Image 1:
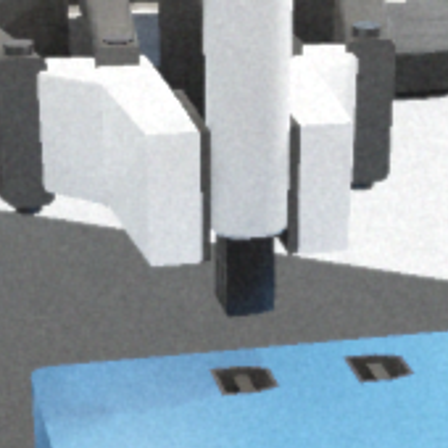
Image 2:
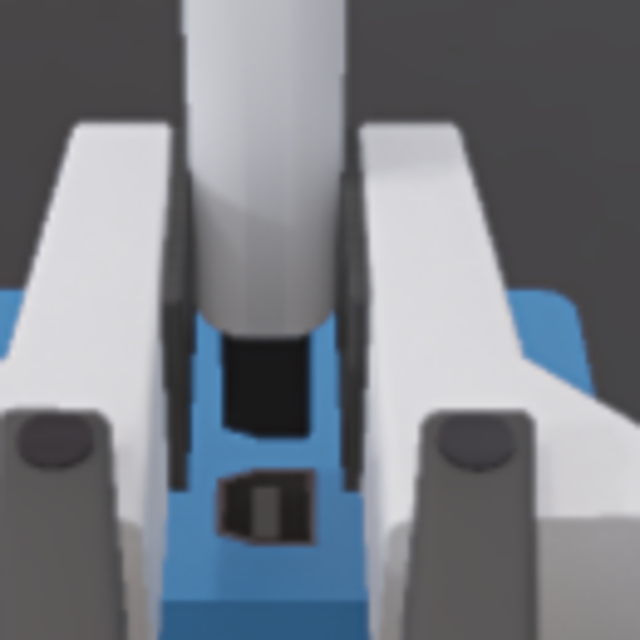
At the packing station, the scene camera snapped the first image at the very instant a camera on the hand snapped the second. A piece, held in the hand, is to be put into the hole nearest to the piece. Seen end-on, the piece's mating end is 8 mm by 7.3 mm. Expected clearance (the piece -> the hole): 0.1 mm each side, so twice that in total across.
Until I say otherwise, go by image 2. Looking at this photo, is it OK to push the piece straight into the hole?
Yes. It's lined up and straight, so guide it straight in.
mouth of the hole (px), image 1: (244, 379)
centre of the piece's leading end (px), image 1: (245, 305)
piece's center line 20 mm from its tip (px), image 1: (246, 169)
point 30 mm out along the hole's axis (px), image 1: (245, 182)
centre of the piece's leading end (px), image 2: (266, 408)
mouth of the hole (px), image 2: (266, 506)
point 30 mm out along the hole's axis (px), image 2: (266, 235)
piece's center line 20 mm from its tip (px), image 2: (266, 215)
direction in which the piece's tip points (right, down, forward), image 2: [0.03, 0.81, 0.59]
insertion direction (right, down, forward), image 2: [0.02, 0.81, 0.59]
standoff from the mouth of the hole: 0.0118 m
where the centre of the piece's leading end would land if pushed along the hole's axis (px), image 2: (266, 505)
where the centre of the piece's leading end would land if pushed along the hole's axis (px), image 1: (245, 380)
